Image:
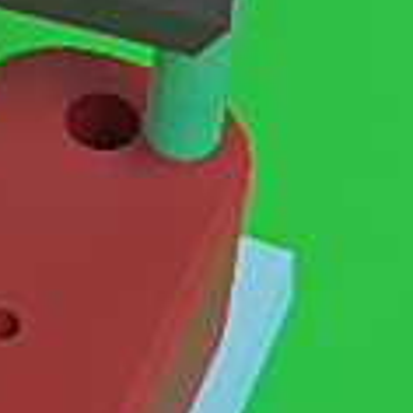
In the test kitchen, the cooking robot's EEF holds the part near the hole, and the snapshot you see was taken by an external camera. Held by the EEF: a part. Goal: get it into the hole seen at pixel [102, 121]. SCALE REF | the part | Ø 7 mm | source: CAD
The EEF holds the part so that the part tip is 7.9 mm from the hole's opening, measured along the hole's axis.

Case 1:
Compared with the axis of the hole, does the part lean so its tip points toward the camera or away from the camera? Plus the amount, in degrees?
away, 7°
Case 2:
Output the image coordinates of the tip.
(182, 127)
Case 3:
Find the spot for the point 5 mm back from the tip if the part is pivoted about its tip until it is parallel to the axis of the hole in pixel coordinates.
(187, 91)
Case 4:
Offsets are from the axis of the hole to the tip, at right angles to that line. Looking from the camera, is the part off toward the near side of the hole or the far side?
Near side
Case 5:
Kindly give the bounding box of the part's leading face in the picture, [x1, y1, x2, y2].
[144, 96, 219, 158]
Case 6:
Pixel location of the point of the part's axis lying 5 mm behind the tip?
(186, 96)
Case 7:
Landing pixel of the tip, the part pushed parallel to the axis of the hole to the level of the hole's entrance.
(174, 183)
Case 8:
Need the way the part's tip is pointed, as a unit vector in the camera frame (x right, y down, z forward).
[-0.07, 0.55, 0.83]
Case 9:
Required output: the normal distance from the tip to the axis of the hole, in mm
10.0 mm
